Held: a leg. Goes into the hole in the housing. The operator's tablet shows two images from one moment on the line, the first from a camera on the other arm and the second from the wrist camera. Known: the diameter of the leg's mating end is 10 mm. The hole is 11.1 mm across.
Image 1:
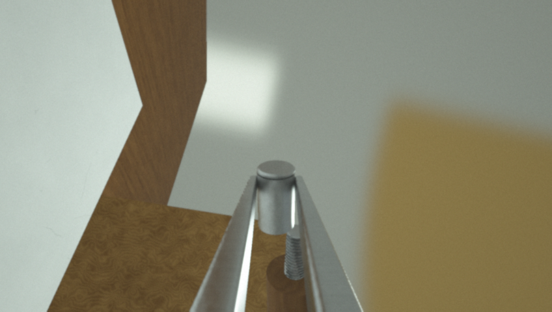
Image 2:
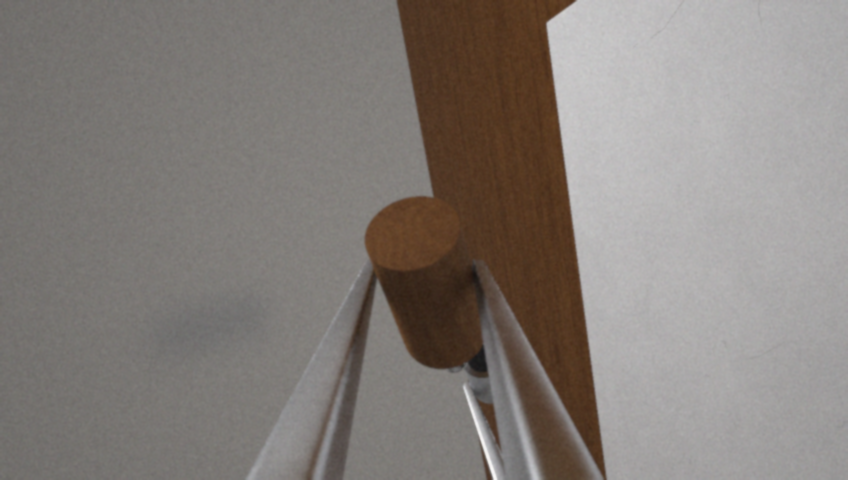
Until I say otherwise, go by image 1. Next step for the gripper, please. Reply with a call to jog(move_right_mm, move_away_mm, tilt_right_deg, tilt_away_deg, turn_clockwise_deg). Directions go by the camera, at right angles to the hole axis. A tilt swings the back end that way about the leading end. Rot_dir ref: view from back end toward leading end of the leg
jog(-9.5, -1.8, 2, 1, 0)
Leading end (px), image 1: [297, 230]
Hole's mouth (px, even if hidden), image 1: [276, 223]
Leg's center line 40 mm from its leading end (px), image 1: [292, 299]
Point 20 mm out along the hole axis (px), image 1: [276, 260]
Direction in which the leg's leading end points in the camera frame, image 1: [0.03, -0.93, -0.35]
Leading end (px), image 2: [454, 360]
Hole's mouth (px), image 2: [482, 357]
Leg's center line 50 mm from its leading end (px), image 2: [428, 282]
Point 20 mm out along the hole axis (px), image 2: [474, 332]
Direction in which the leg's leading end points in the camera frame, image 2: [0.19, 0.63, 0.75]
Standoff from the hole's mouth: 4.6 mm
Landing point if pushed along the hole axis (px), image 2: [456, 365]
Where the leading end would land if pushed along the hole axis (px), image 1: [298, 221]
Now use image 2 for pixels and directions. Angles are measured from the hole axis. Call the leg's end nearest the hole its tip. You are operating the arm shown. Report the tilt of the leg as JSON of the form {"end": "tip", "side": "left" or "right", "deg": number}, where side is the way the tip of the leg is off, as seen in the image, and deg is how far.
{"end": "tip", "side": "left", "deg": 2}
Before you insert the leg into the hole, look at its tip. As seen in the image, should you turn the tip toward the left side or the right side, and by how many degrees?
The right side, 2 degrees
